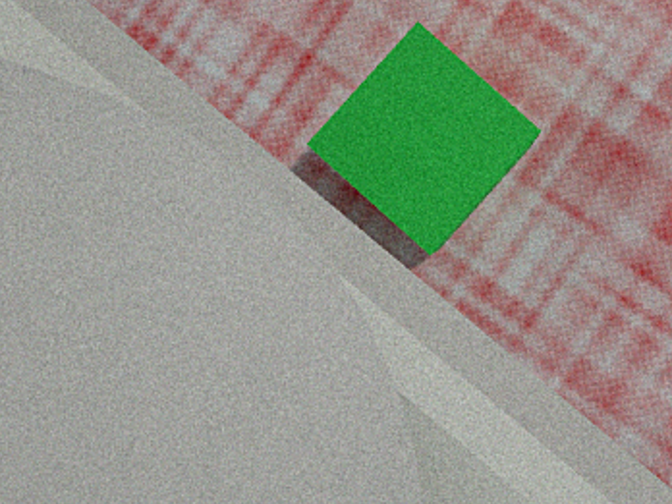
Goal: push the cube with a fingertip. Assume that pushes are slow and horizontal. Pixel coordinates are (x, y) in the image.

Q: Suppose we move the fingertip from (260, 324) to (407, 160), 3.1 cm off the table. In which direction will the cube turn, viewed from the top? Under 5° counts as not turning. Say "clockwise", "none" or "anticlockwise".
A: none
